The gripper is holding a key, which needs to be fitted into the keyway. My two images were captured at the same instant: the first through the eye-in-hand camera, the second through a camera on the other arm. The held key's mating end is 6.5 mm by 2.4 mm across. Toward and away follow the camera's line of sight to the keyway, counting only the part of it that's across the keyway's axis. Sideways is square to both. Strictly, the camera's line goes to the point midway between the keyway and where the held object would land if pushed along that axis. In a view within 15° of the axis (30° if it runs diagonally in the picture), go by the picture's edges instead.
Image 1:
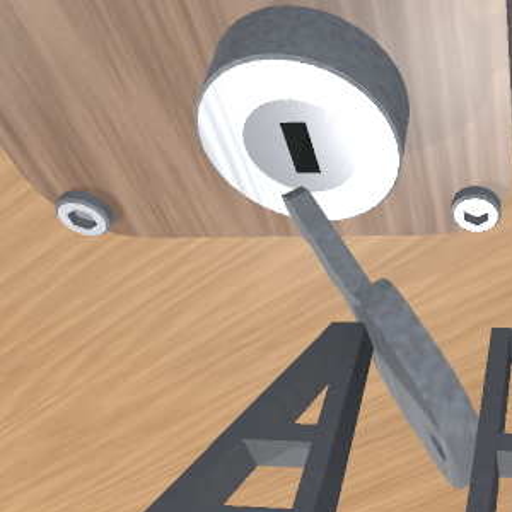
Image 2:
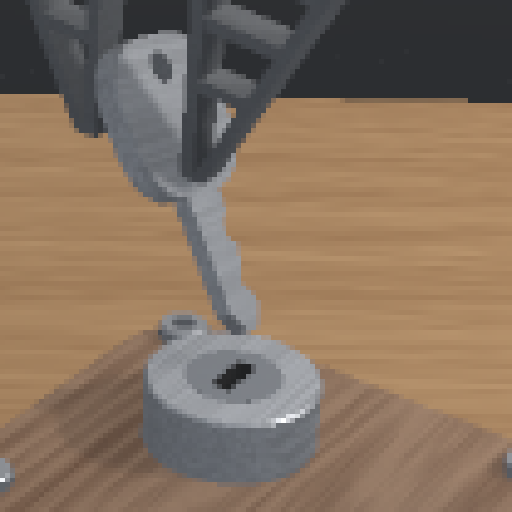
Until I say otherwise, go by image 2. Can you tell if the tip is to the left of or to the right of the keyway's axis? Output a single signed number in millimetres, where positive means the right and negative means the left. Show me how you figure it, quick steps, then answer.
Tip at (246, 332), keyway at (233, 376)
Gap along the axis ≈ 5.9 mm
Pushed straight in, it lands at (243, 371)
Its miss has a component of 9.2 px to the right
Scale that way ≈ 7.9 px/mm
Offset = 9.2 / 7.9 = 1.2 mm
Final answer: +1.2
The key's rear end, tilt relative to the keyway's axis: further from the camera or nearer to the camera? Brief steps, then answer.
If it were straight, the key would be seen about 59° from end-on
It's seen about 85° from end-on
Its rear end leans 85 - 59 = 26° further from the camera, so its tip points nearer to the camera
Final answer: Further
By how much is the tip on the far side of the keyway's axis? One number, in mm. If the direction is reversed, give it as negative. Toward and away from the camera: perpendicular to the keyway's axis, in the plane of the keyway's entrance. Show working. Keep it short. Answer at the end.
Image 2: tip at (246, 332), keyway at (233, 376)
Image 1: tip at (293, 196), keyway at (300, 148)
Let g be the gap along the axis, d the offset away from image 2's camera, and s the offset to the right in image 2
s ≈ 1.2 mm
In image 2 it looks 5.7 mm out along the axis: 0.84 g + 0.54 d = 5.7
In image 1 it looks 0.5 mm across the axis (right is positive): 0.83 d - 0.56 s = 0.5
Solving: g = 5.9 mm, d = 1.4 mm
Final answer: +1.4
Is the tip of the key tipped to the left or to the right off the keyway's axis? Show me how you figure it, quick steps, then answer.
Tip at (246, 332)
30 mm back along its center line: (162, 102)
If it were straight, that would be at (261, 116)
The difference has a component of 101.4 px to the left
At about 8.4 px/mm, that's 101.4 / 8.4 = 12.1 mm
Its rear end leans asin(12.1 / 30) = 24° that way, so its tip points to the right
Final answer: Right
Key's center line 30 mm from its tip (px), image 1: (430, 402)
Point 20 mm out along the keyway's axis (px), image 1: (267, 280)
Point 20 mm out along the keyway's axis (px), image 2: (243, 238)
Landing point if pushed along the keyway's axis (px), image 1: (302, 161)
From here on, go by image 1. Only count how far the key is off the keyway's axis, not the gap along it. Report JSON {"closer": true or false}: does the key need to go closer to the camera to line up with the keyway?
{"closer": true}
